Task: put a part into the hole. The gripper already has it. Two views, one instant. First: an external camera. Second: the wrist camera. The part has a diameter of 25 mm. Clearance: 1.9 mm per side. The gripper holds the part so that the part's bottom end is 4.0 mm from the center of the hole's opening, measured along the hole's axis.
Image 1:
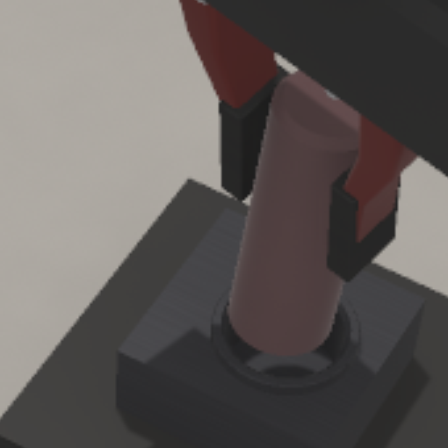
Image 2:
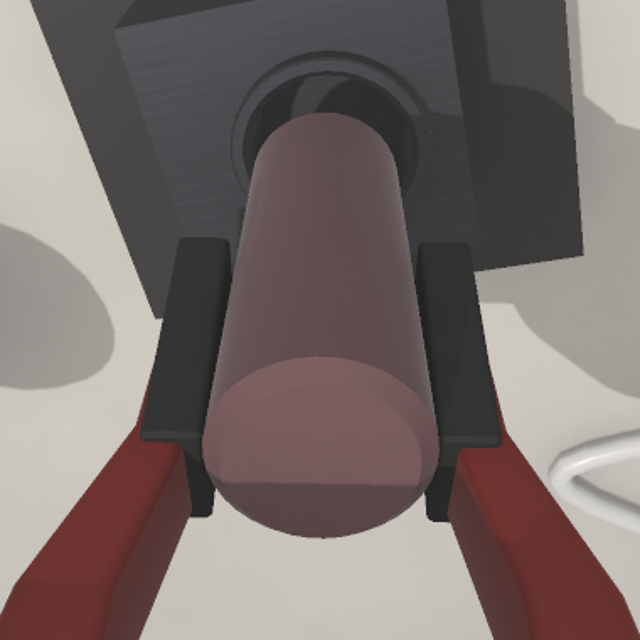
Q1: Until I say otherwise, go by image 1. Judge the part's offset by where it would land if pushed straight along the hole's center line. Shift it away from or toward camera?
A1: Away
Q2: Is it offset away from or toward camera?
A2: Toward
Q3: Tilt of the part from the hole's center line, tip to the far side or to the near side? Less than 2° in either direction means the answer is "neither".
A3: neither
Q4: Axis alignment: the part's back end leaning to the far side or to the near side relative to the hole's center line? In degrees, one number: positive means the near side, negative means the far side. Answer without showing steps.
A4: -1
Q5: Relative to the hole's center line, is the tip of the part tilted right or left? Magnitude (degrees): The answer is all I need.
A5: left, 4°
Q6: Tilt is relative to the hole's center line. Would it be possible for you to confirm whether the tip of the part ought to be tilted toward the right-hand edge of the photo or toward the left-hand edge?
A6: It ought to be tilted toward the right-hand edge.
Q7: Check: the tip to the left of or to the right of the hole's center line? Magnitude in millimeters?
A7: left, 2 mm
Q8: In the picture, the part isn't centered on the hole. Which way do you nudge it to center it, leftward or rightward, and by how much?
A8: Rightward, 2 mm
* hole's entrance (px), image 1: [286, 326]
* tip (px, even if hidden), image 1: [279, 319]
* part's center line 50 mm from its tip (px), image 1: [314, 174]
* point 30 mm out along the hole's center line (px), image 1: [297, 244]
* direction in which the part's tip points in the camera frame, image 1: [-0.11, 0.58, 0.81]
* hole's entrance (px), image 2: [330, 154]
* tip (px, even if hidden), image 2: [325, 176]
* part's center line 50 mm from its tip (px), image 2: [322, 341]
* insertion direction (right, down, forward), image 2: [0.05, -0.54, 0.84]
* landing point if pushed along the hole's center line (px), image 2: [326, 165]
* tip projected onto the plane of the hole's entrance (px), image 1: [277, 330]
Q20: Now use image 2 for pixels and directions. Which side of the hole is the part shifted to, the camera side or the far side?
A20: The far side, 2 mm.
